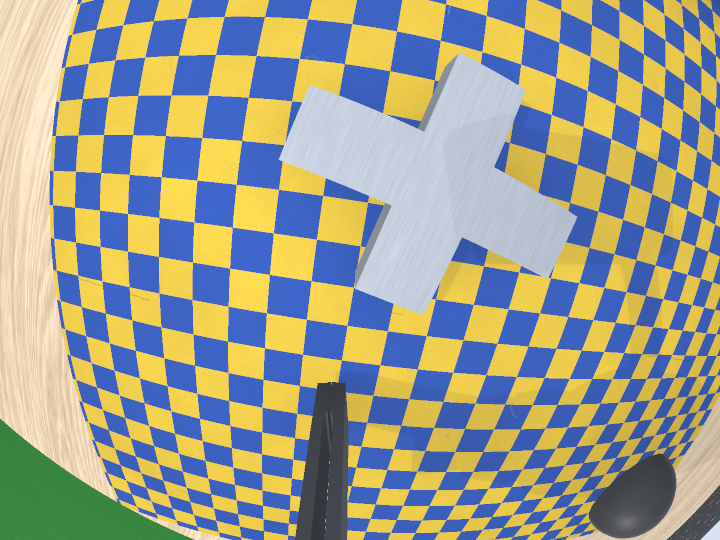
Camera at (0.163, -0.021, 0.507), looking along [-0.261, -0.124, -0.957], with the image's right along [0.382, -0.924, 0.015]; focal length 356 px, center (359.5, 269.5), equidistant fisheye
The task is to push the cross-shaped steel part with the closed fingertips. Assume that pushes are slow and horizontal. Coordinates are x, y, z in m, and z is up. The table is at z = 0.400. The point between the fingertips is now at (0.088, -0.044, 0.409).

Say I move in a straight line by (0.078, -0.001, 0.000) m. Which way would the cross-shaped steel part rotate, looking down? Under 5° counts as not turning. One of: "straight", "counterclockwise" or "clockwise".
straight

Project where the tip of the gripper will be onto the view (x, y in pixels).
(435, 193)

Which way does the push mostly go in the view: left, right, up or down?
up

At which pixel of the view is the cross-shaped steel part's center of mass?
(437, 183)

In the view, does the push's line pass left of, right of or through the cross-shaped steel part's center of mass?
Through it

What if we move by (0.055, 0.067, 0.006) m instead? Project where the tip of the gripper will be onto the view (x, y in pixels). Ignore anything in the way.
(180, 182)

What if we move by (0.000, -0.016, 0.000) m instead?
(377, 419)

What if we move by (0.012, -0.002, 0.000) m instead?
(352, 383)
